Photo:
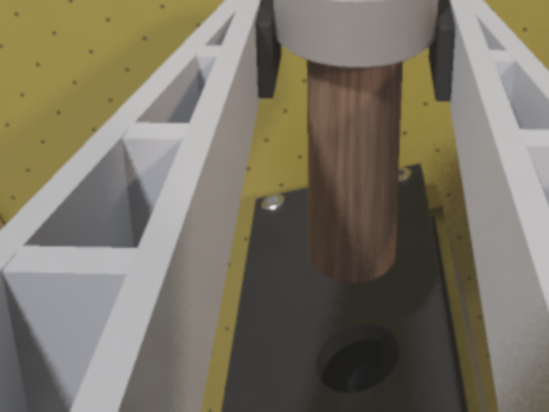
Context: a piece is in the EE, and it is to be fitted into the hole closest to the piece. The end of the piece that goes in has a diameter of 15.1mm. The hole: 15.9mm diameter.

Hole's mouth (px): [357, 356]
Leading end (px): [352, 251]
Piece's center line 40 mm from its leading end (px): [355, 45]
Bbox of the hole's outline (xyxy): [316, 324, 399, 392]
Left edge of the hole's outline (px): [316, 371]
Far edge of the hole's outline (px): [348, 327]
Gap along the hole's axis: 23.8 mm
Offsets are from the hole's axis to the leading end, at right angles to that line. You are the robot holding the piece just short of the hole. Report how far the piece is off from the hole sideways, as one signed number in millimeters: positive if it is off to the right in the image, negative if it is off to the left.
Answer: +4.6 mm
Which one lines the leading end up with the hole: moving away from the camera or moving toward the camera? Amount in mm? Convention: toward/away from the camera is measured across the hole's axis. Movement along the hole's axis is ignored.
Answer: Away, 1.8 mm
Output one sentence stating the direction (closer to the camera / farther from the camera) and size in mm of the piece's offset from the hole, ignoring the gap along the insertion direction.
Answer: The piece is 1.8 mm closer to the camera.
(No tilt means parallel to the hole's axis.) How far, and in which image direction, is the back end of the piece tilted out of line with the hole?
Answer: 14° to the right
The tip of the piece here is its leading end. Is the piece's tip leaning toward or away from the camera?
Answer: It's leaning away from the camera.
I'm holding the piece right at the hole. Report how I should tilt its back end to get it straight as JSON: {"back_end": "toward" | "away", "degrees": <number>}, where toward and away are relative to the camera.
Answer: {"back_end": "away", "degrees": 5}
